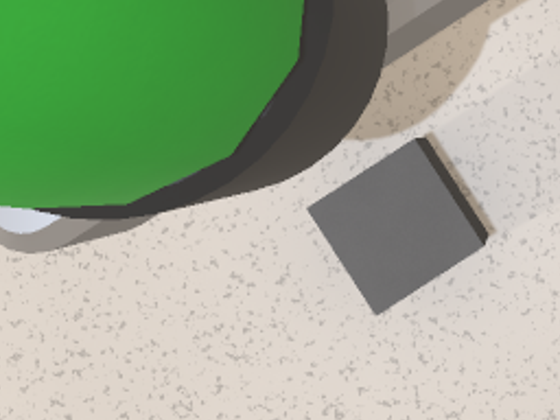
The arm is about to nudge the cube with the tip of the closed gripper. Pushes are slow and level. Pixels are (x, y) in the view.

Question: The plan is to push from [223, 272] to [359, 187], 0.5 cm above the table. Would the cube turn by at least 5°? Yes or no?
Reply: Yes
